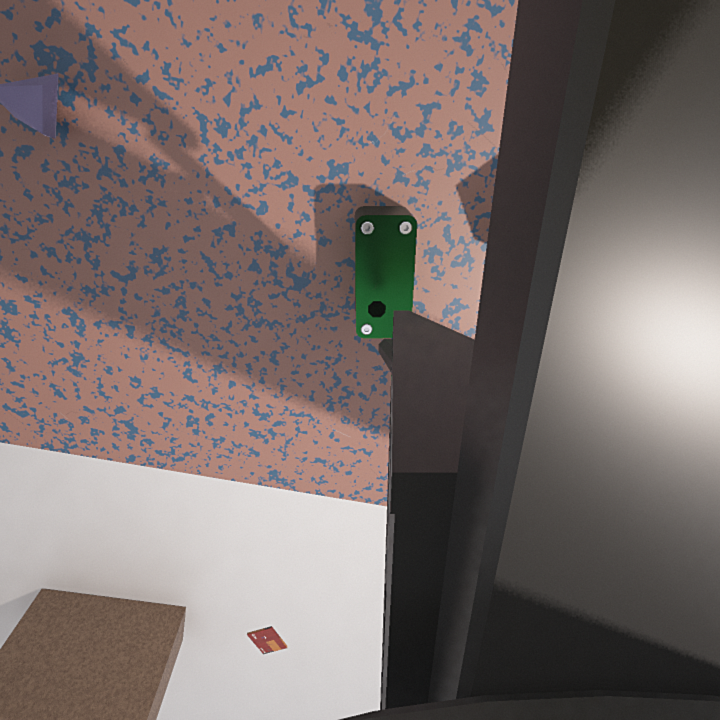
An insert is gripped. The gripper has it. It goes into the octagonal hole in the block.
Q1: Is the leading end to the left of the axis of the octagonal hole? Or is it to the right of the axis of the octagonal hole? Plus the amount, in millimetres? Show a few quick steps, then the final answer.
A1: Leading end at (387, 347), octagonal hole at (376, 309)
Gap along the axis ≈ 42.8 mm
Pushed straight in, it lands at (381, 311)
Its miss has a component of 3.8 px to the right
Scale that way ≈ 2.0 px/mm
Offset = 3.8 / 2.0 = 1.9 mm
=> Right, 1.9 mm

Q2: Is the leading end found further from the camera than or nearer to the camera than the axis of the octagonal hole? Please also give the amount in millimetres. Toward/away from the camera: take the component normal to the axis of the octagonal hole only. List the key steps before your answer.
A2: Leading end at (387, 347), octagonal hole at (376, 309)
Gap along the axis ≈ 42.8 mm
Pushed straight in, it lands at (381, 311)
Its miss has a component of 3.2 px further from the camera
Scale that way ≈ 1.87 px/mm
Offset = 3.2 / 1.87 = 1.7 mm
=> Further, 1.7 mm

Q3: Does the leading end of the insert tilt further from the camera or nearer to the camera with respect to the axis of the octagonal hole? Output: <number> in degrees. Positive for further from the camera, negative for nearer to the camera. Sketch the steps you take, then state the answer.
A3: Leading end at (387, 347)
10 mm back along its center line: (389, 350)
If it were straight, that would be at (389, 358)
The difference has a component of 7.7 px nearer to the camera
At about 2.27 px/mm, that's 7.7 / 2.27 = 3.4 mm
Its tail end leans asin(3.4 / 10) = 20° that way, so its leading end points further from the camera
=> 20
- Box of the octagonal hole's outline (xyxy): [367, 300, 385, 317]
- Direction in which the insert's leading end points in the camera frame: [-0.02, -0.11, 0.99]
